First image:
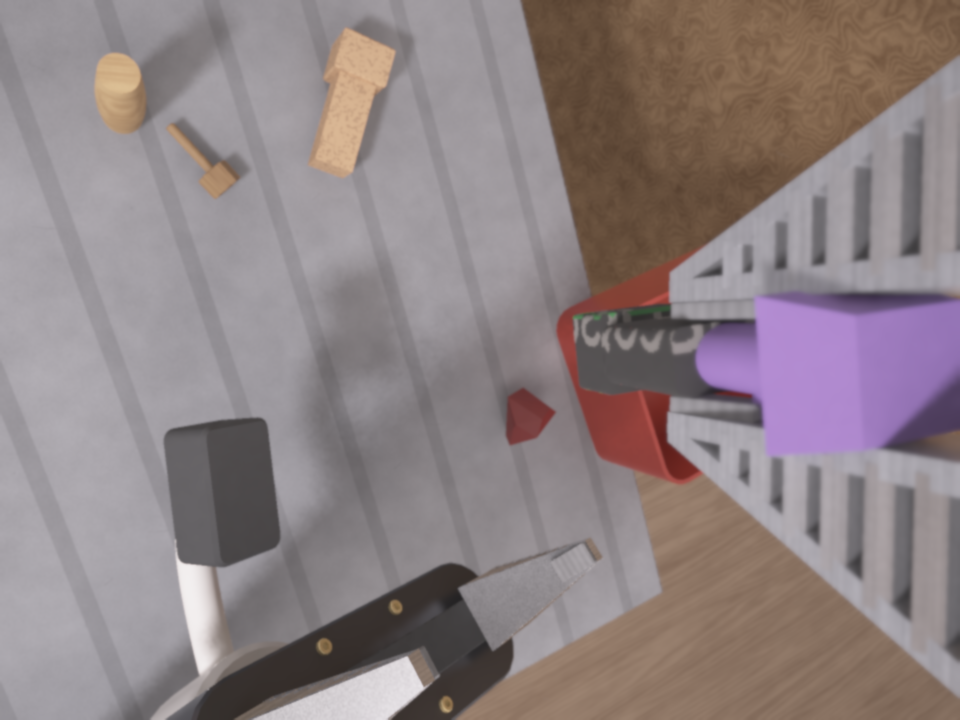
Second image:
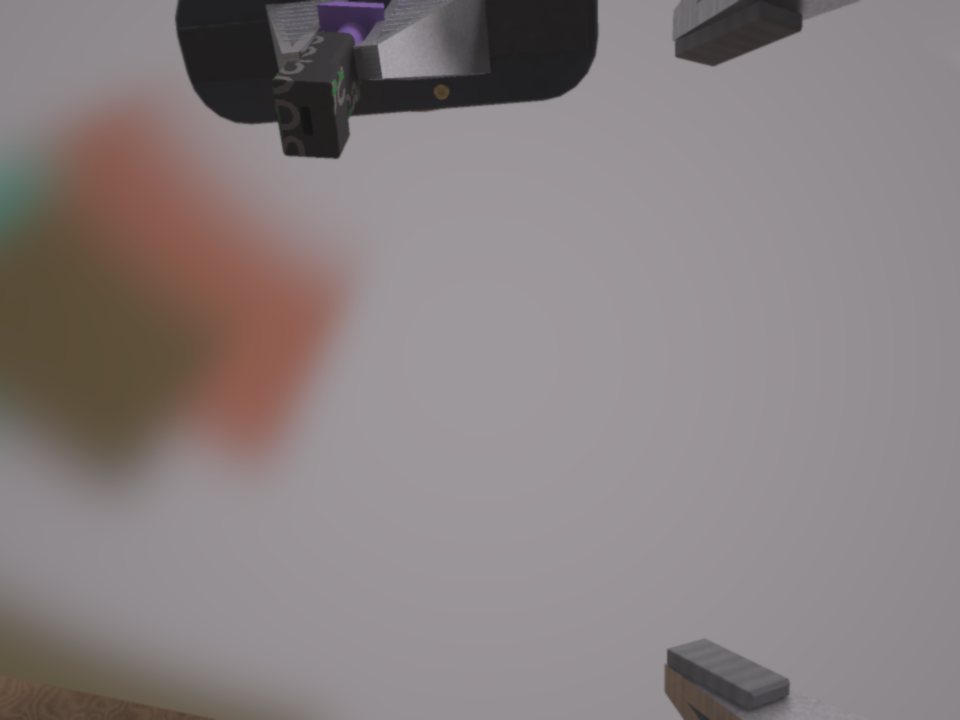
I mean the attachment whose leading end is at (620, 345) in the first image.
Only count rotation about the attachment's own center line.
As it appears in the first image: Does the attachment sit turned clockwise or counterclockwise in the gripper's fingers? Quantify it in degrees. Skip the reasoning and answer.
Counterclockwise, 7°
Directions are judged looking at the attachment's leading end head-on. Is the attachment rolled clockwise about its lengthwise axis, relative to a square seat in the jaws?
Yes
